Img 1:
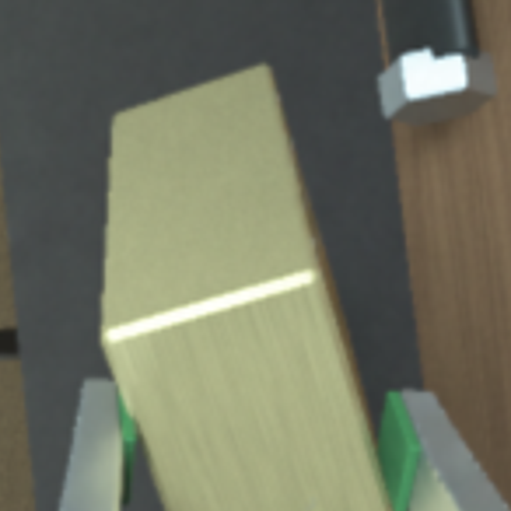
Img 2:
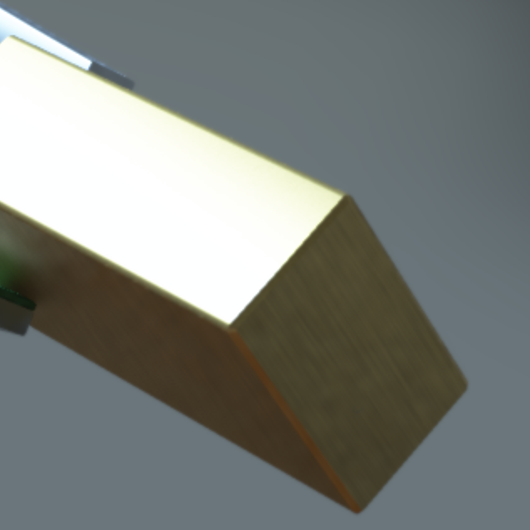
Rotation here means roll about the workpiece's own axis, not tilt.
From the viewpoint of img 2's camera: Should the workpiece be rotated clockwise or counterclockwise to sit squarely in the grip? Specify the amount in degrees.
Counterclockwise, 23 deg

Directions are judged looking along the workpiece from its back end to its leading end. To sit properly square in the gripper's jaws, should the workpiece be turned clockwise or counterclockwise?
Clockwise

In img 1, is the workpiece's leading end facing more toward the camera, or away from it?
Away

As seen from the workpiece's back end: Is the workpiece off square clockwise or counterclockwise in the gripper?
Counterclockwise
